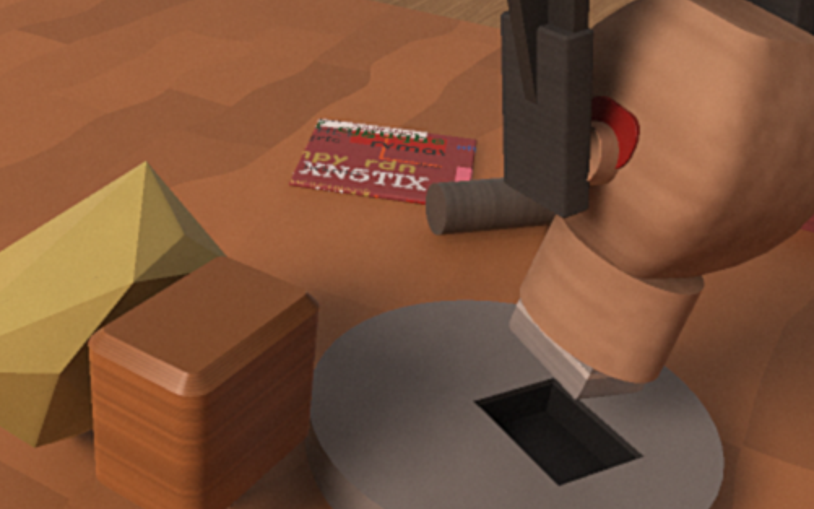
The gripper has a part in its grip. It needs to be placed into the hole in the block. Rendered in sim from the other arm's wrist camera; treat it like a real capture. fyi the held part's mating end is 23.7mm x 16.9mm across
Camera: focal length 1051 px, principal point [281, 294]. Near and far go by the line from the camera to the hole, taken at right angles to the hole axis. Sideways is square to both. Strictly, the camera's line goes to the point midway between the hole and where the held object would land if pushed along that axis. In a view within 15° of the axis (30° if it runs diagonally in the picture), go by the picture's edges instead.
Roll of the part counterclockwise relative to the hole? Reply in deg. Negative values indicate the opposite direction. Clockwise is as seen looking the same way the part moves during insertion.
-1.8
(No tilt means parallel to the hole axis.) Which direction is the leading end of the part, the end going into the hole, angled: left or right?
left
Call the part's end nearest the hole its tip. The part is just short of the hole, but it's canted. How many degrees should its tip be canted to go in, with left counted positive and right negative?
-10.7°
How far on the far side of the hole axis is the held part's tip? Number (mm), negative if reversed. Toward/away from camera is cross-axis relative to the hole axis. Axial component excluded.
3.8
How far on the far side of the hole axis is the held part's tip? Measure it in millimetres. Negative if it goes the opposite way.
3.8
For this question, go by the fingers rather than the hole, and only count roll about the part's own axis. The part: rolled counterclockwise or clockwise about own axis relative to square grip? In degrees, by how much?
1.7 degrees clockwise
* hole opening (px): [556, 428]
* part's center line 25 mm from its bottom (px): [622, 258]
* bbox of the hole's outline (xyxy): [478, 380, 638, 482]
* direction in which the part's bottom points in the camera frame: [-0.25, 0.82, 0.52]
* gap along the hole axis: 14.8 mm
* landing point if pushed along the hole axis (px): [557, 417]
